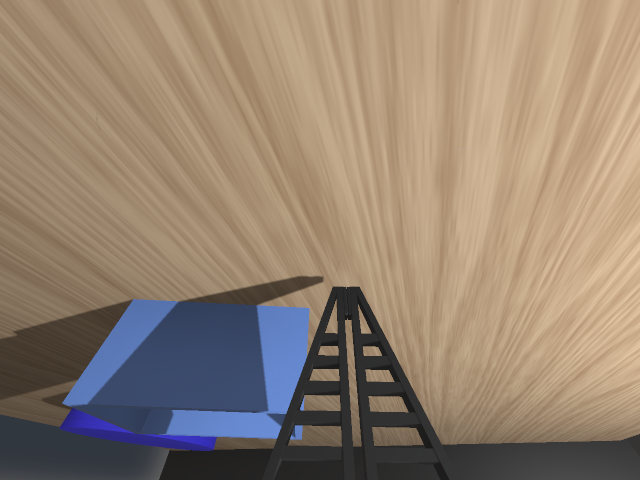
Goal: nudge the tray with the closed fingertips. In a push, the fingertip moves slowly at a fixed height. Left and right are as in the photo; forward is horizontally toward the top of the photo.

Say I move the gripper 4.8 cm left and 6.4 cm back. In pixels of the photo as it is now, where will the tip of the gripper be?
(264, 347)

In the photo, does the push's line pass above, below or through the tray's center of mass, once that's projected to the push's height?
Below it

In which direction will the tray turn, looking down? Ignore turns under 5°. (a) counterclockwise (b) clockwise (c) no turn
b

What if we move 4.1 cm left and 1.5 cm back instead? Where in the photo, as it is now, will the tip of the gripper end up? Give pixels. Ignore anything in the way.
(263, 306)

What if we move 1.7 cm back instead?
(342, 309)

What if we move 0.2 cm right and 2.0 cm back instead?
(347, 313)

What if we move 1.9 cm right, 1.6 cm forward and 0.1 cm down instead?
(394, 265)

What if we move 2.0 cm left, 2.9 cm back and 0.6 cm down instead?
(305, 310)

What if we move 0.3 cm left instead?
(340, 289)
